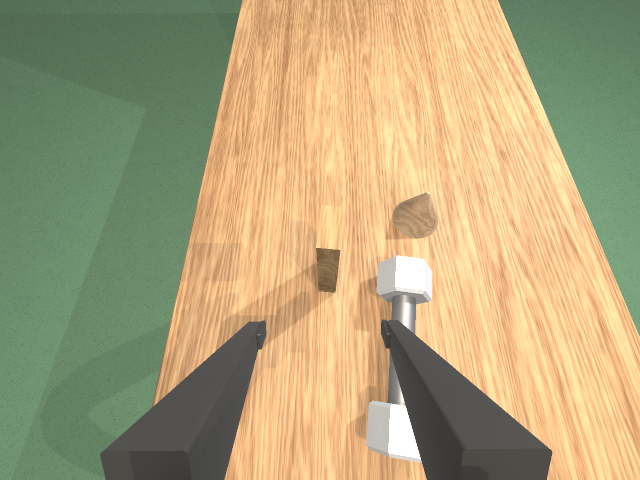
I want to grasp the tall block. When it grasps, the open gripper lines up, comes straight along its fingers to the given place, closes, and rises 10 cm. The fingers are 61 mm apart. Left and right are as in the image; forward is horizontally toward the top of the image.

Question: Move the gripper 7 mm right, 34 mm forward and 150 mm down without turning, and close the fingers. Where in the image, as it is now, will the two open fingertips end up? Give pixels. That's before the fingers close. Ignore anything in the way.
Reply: (300, 320) and (361, 319)

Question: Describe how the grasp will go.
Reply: The fingers miss it, and close on air.
